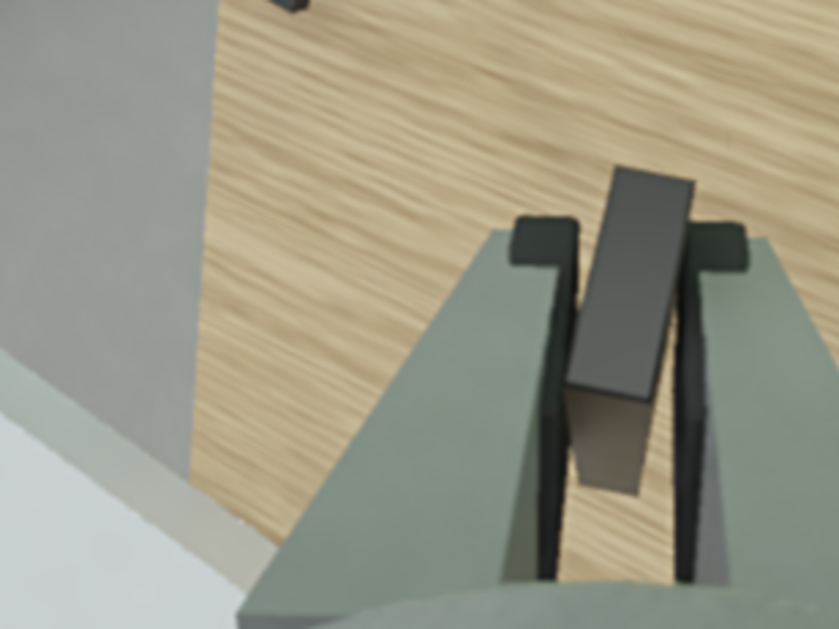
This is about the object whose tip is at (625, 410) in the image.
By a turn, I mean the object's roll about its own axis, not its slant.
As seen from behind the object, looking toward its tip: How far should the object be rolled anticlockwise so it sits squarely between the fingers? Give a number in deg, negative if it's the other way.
10
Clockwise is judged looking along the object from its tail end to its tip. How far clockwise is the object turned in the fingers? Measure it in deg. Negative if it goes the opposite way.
10
